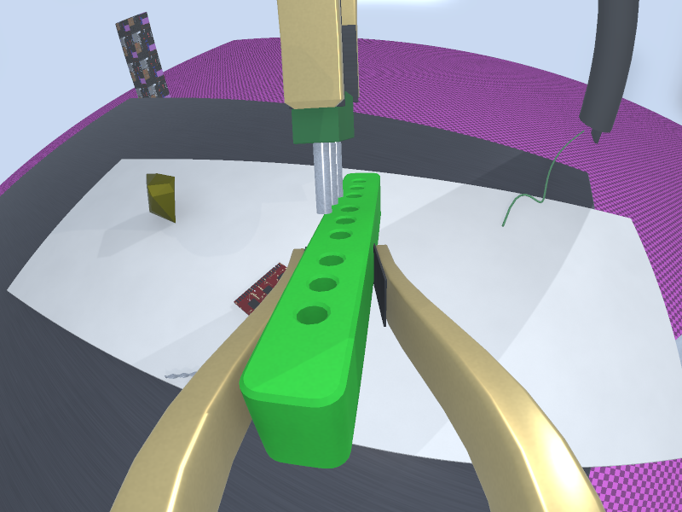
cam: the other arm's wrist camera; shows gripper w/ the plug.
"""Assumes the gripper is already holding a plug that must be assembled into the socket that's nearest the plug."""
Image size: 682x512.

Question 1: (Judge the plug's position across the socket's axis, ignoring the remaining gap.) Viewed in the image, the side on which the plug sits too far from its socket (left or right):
Left
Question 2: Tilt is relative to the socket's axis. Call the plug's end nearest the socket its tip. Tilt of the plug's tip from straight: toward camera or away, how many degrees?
Toward, 6°
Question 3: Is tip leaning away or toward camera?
toward
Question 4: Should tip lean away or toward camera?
away
